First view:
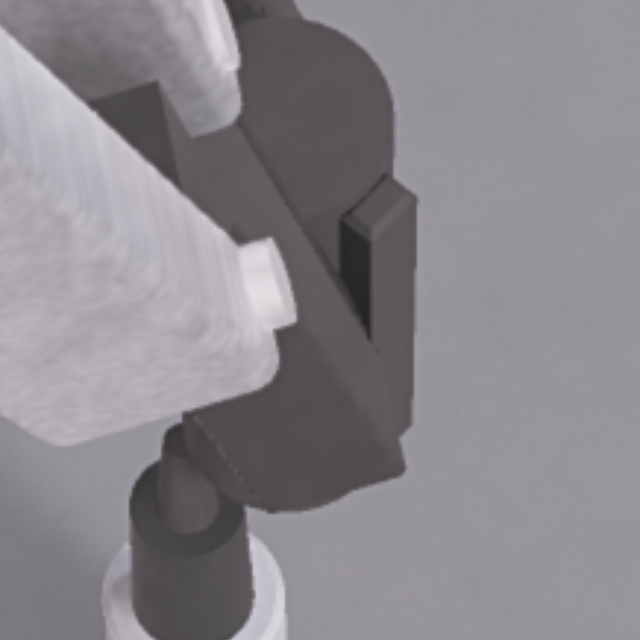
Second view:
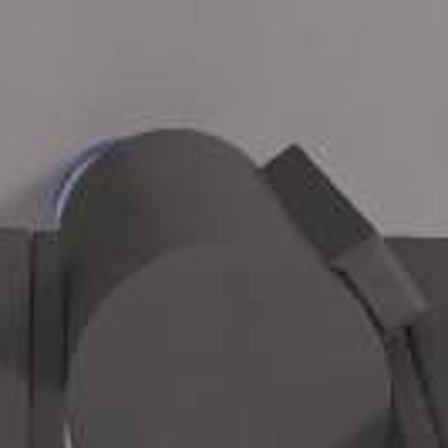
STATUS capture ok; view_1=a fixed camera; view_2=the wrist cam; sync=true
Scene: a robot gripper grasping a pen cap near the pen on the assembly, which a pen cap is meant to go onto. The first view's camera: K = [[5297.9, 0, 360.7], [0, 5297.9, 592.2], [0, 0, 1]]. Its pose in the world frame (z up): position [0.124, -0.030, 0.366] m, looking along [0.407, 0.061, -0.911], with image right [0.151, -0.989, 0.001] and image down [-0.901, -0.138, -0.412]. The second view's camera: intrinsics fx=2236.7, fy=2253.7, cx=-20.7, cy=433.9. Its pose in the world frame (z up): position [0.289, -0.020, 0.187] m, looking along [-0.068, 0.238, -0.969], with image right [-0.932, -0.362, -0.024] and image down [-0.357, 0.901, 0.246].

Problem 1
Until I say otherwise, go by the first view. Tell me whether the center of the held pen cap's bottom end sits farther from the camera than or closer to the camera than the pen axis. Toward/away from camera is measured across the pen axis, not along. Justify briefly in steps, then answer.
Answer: The first view: leading end at (286,420), pen at (182,440)
The second view: leading end at (171,243), pen at (166,358)
Let g be the gap along the axis, d the offset away from the first view's camera, and s the offset to the right in the first view
s ≈ 6.8 mm
In the first view it looks 0.9 mm out along the axis: 0.44 g + 0.9 d - 0.02 s = 0.9
In the second view it looks 2.0 mm across the axis (right is positive): -0.9 d + 0.43 s = 2.0
Solving: g = 0.3 mm, d = 1.0 mm
So: farther
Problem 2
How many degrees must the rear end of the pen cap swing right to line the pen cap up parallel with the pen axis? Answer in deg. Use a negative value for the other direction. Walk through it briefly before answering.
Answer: Leading end at (286,420)
30 mm back along its center line: (280,200)
If it were straight, that would be at (280,200)
The difference has a component of 0.0 px right
At about 16.65 px/mm, that's 0.0 / 16.65 = 0.0 mm
Its rear end leans asin(0.0 / 30) = 0° that way
So: 0
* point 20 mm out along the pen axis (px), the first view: (173,298)
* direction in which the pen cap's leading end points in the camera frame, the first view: [0.00, 0.41, 0.91]
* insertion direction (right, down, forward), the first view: [0.00, 0.41, 0.91]
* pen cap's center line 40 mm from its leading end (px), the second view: (227,402)
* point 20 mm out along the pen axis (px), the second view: (189,442)
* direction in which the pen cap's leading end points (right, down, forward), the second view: [0.02, -0.25, 0.97]
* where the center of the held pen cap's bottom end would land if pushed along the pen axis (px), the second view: (171,243)
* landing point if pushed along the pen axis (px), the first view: (286,421)
